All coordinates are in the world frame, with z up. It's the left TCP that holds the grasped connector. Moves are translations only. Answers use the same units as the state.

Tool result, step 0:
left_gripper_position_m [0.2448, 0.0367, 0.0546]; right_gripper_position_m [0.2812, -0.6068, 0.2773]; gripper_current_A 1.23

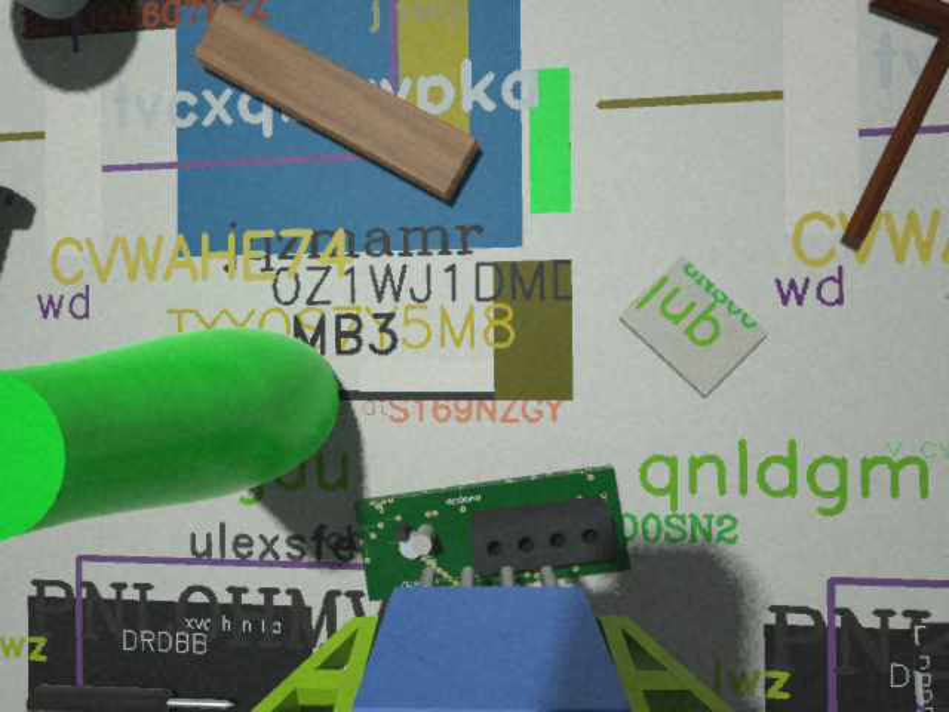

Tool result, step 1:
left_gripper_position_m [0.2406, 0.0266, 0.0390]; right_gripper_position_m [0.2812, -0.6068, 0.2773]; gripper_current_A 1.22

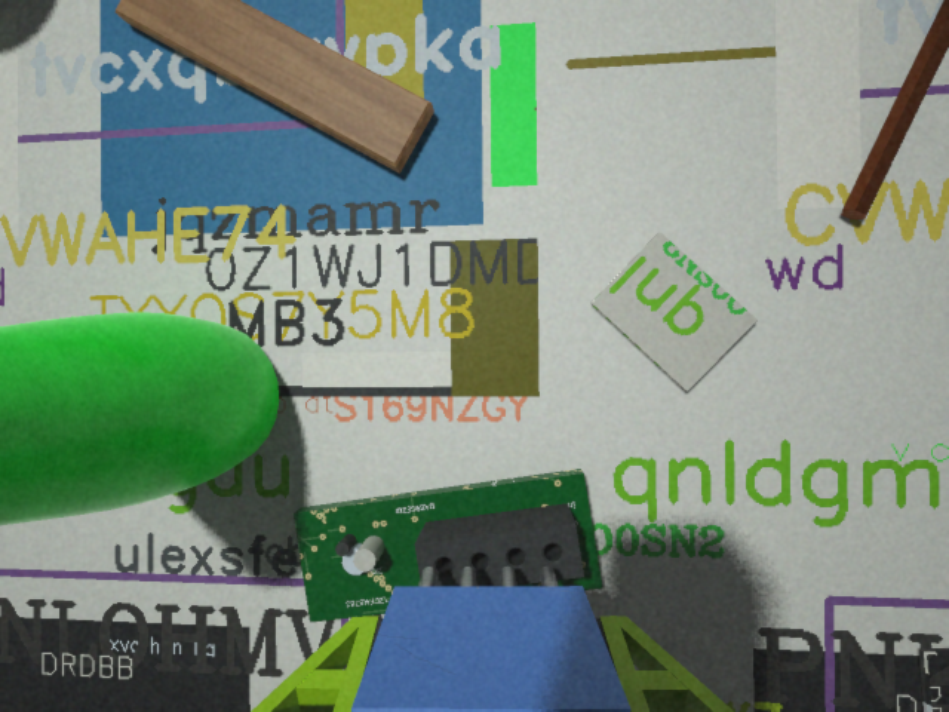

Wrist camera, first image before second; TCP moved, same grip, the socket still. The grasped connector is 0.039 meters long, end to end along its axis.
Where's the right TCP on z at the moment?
0.2773
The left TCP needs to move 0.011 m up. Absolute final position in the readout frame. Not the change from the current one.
[0.2406, 0.0266, 0.0500]
